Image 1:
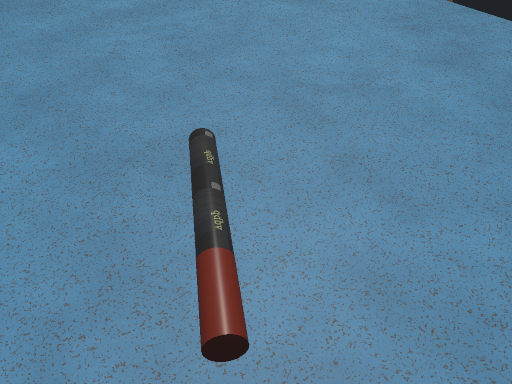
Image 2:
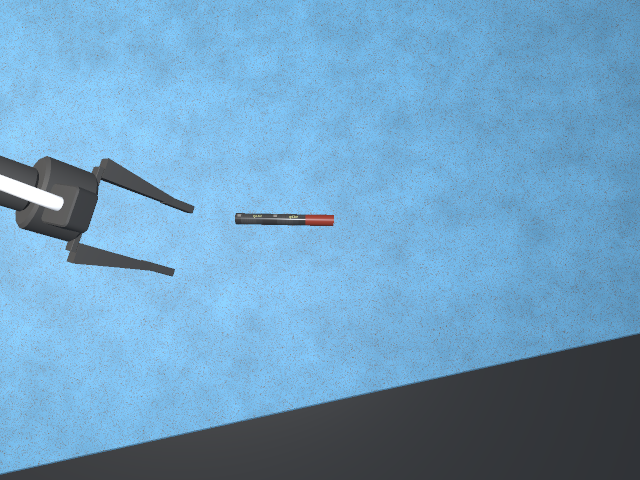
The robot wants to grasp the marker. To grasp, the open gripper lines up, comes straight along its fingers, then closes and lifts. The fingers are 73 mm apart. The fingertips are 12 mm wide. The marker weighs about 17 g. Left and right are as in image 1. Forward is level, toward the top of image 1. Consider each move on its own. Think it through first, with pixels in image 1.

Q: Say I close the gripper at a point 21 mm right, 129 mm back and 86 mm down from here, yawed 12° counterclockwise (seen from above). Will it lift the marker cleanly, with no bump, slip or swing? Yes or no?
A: Open fingertips: [30, 250] and [195, 237]
Their height above the table: 2 mm
Way in: a finger hits the marker at [207, 181].
Answer: No

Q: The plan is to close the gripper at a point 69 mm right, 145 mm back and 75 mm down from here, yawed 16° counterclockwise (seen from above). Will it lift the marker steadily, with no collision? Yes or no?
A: Open fingertips: [123, 267] and [302, 242]
Their height above the table: 12 mm
Way in: clear.
The fingers overlap it by 11 mm from their tips.
Width at the pads: 15 mm
Once gripped, the pads press on it about 5° from head-on.
Weight: about 17 g
Center of mass: [210, 215]
The pads can hold that.
Answer: Yes

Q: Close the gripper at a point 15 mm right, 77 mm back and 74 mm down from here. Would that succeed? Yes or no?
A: Open fingertips: [59, 156] and [193, 163]
Their height above the table: 13 mm
Way in: a finger hits the marker at [203, 147].
Answer: No

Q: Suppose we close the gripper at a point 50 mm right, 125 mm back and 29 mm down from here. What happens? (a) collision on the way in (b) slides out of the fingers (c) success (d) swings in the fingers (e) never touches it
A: Open fingertips: [71, 124] and [260, 133]
Their height above the table: 58 mm
Way in: clear.
Between the pads: nothing. They close 54 mm short of it.
Answer: e

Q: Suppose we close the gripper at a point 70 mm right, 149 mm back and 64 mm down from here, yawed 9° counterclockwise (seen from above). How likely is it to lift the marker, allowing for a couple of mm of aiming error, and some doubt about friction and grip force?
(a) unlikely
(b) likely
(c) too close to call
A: Open fingertips: [120, 244] and [311, 237]
Their height above the table: 23 mm
Way in: clear.
Between the pads: nothing. They close 4 mm short of it.
Answer: a
